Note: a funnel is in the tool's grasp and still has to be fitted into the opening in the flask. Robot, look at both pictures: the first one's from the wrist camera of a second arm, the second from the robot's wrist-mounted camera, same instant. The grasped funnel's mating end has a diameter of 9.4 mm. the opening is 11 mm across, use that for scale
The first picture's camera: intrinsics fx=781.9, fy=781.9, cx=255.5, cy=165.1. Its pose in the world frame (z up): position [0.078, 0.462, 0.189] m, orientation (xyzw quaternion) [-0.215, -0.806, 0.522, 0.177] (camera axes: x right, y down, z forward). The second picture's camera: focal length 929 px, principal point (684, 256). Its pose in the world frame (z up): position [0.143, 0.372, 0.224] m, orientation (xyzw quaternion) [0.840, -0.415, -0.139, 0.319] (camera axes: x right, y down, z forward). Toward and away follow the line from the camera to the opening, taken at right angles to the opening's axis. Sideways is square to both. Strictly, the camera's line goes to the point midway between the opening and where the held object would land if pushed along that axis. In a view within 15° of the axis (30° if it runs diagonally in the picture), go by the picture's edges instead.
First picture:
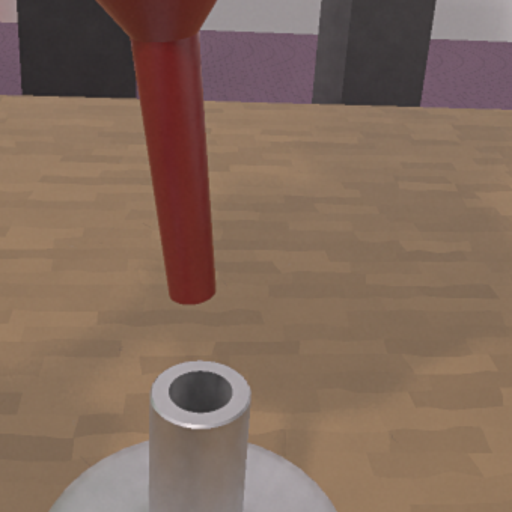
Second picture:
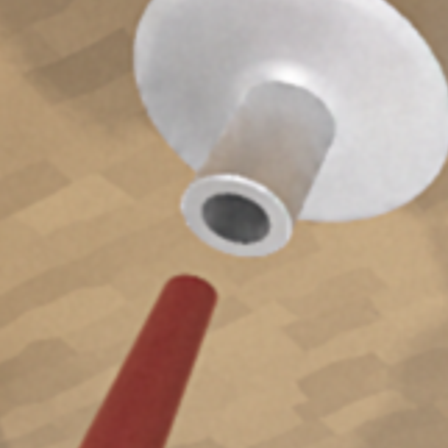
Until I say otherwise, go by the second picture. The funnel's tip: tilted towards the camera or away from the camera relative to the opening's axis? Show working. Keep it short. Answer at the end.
Tip at (190, 294)
20 mm back along its center line: (148, 391)
If it were straight, that would be at (134, 398)
The difference has a component of 10.3 px towards the camera
At about 4.73 px/mm, that's 10.3 / 4.73 = 2.2 mm
Its tail end leans asin(2.2 / 20) = 6° that way, so its tip points away from the camera
Answer: Away
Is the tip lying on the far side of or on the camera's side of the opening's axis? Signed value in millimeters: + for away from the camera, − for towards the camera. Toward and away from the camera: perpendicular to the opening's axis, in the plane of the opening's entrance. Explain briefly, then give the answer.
The second picture: tip at (190, 294), opening at (236, 219)
The first picture: tip at (192, 291), opening at (200, 391)
Let g be the gap along the axis, d the offset away from the second picture's camera, and s the offset to the right in the second picture
s ≈ -0.6 mm
In the second picture it looks 12.8 mm out along the axis: 0.69 g + 0.72 d = 12.8
In the first picture it looks -1.9 mm across the axis (right is positive): 0.85 d - 0.53 s = -1.9
Solving: g = 21.3 mm, d = -2.6 mm
Answer: -2.6
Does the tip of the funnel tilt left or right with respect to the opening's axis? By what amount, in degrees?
Left, 3 degrees
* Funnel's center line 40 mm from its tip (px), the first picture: (165, 45)
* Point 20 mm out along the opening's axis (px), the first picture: (204, 291)
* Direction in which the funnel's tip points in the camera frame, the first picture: [0.06, 0.91, 0.41]
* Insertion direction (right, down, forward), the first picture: [-0.06, 0.92, 0.39]
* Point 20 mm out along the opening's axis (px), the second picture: (192, 301)
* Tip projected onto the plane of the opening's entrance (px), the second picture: (238, 206)
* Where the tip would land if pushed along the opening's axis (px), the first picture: (188, 398)
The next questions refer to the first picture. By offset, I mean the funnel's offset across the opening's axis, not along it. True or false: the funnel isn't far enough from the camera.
True
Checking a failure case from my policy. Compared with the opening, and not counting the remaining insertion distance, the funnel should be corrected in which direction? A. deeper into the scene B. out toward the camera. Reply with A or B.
A
